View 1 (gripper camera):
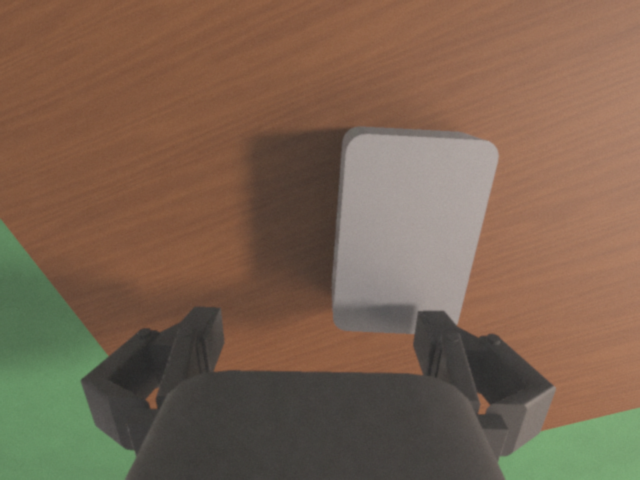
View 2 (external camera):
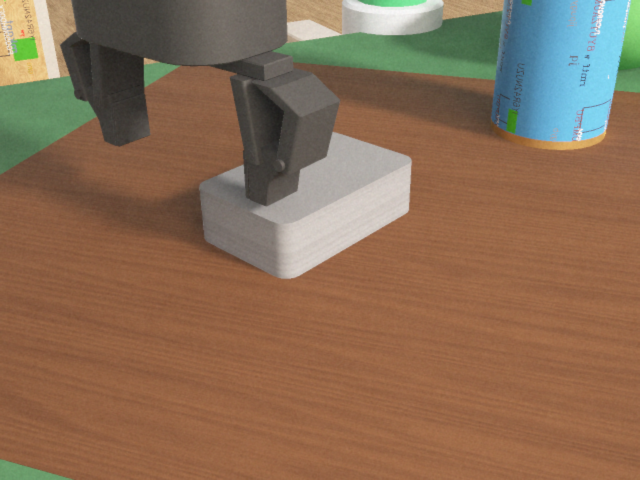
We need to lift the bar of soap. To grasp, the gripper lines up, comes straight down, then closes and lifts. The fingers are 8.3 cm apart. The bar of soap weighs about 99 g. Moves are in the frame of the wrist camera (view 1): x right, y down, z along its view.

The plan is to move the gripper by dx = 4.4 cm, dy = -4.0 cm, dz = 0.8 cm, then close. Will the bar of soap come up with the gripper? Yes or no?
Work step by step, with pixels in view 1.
Open fingertips: (323, 232) and (506, 235)
Their height above the table: 0.8 cm
Way in: clear.
The fingers overlap it by 1.8 cm from their tips.
Width at the pads: 5.5 cm
Once gripped, the pads press on it head-on.
Weight: about 99 g
Center of mass: (401, 234), 0.2 cm horizontally from the middle of where it's gripped
The pads can hold that.
Answer: Yes
